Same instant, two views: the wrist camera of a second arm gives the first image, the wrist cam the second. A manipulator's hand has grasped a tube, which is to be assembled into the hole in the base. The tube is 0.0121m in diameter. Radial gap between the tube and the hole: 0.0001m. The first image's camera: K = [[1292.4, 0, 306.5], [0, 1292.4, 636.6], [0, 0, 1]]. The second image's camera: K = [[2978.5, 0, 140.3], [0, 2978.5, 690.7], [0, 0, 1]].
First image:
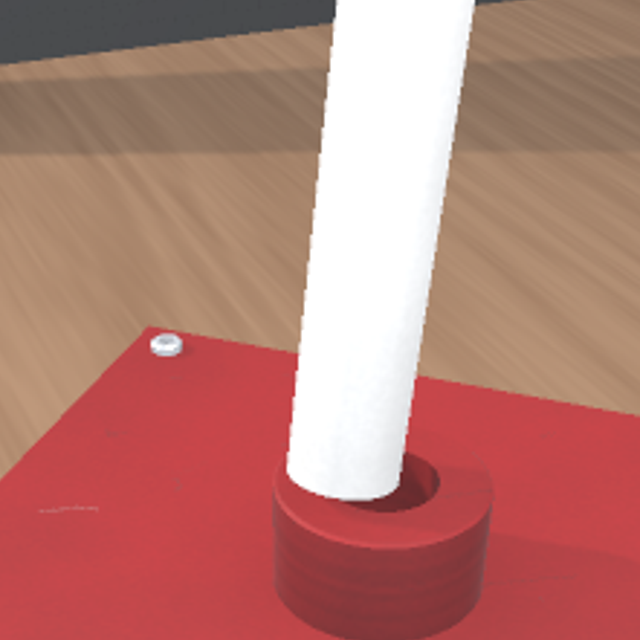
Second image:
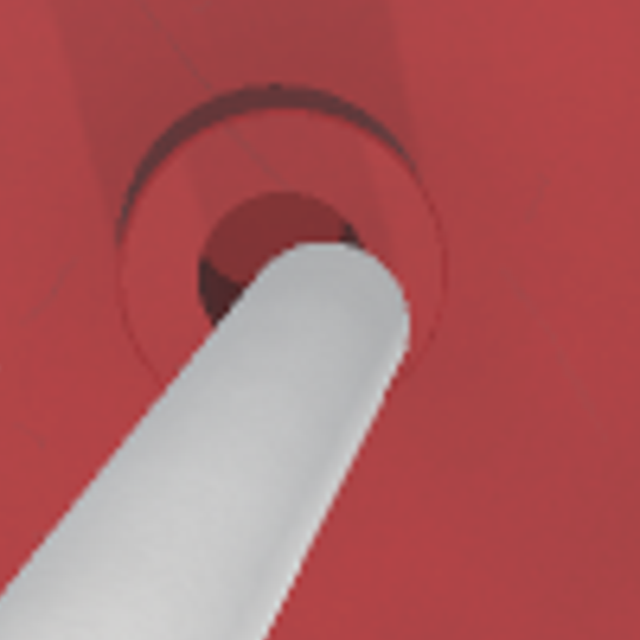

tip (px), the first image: (342, 474)
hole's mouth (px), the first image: (383, 479)
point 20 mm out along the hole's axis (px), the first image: (392, 310)
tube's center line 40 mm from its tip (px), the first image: (395, 76)
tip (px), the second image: (325, 325)
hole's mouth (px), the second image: (282, 276)
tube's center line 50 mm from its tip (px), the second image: (214, 499)
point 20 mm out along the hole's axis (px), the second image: (295, 334)
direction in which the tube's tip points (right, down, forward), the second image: [0.18, -0.31, 0.93]
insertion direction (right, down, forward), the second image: [0.00, -0.32, 0.95]
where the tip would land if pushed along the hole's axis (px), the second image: (324, 321)
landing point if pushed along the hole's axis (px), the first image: (342, 484)
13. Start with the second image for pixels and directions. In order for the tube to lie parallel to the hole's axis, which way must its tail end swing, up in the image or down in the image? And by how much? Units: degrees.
0 degrees
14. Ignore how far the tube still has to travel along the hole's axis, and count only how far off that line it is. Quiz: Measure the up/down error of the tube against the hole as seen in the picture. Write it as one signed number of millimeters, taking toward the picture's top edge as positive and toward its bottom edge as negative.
-3.3 mm
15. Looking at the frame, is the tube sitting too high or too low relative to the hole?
Too low
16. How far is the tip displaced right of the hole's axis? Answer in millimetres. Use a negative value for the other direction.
3.1
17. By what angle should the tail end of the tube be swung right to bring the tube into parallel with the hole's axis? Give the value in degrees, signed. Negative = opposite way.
11
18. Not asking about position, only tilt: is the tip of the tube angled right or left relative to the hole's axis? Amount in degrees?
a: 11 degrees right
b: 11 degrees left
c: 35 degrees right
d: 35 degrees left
a
